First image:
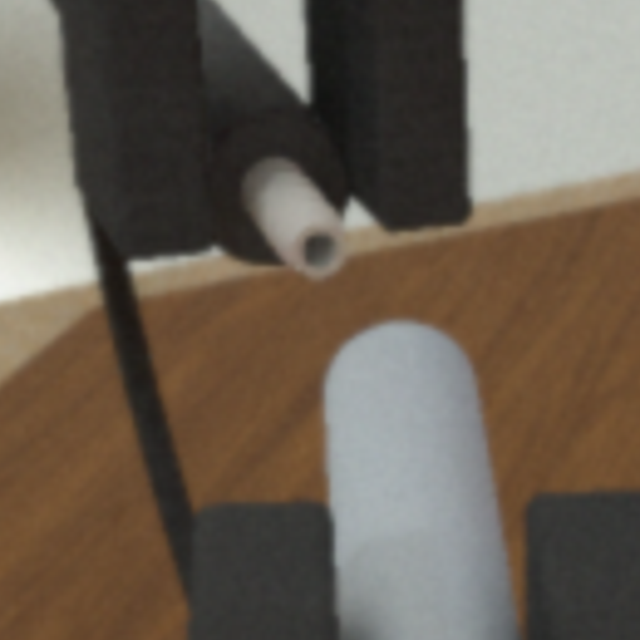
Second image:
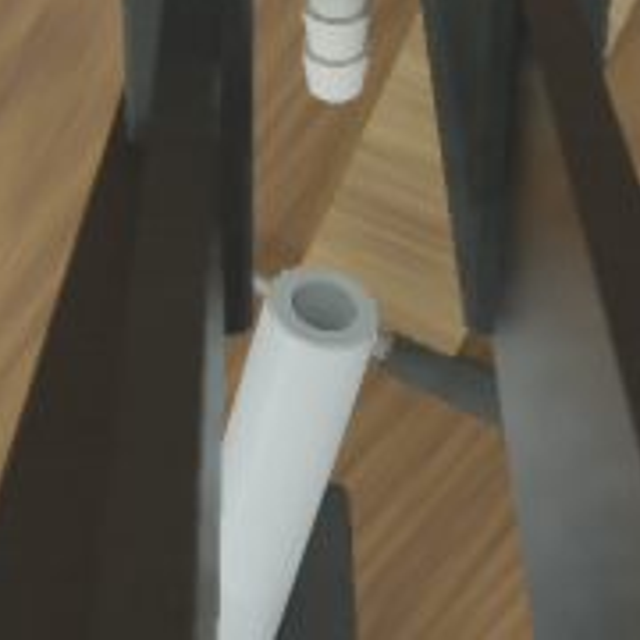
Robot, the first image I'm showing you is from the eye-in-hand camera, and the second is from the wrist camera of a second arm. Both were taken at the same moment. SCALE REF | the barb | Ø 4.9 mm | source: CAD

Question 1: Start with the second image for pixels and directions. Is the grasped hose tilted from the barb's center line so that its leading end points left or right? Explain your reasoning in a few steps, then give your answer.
Leading end at (324, 305)
30 mm back along its center line: (245, 555)
If it were straight, that would be at (319, 565)
The difference has a component of 73.8 px left
At about 11.63 px/mm, that's 73.8 / 11.63 = 6.3 mm
Its tail end leans asin(6.3 / 30) = 12° that way, so its leading end points right
=> Right
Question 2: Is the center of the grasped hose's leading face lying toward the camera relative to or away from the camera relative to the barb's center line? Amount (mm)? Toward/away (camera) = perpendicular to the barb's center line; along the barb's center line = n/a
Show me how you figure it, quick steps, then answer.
The second image: leading end at (324, 305), barb at (335, 84)
The first image: leading end at (400, 392), barb at (319, 250)
Let g be the gap along the axis, d the offset away from the second image's camera, and s the offset to the right in the second image
s ≈ -0.5 mm
In the second image it looks 17.2 mm out along the axis: 0.79 g - 0.61 d = 17.2
In the first image it looks 9.7 mm out along the axis: 0.37 g + 0.8 d + 0.47 s = 9.7
Solving: g = 23.1 mm, d = 1.7 mm
=> Away, 1.7 mm
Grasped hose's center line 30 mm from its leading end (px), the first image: (424, 611)
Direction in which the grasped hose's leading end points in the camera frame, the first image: [-0.03, -0.46, 0.89]
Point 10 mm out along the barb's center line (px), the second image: (333, 191)
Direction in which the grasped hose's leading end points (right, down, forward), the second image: [0.21, -0.84, -0.50]
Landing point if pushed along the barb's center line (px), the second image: (328, 69)
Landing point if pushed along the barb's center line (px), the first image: (314, 276)
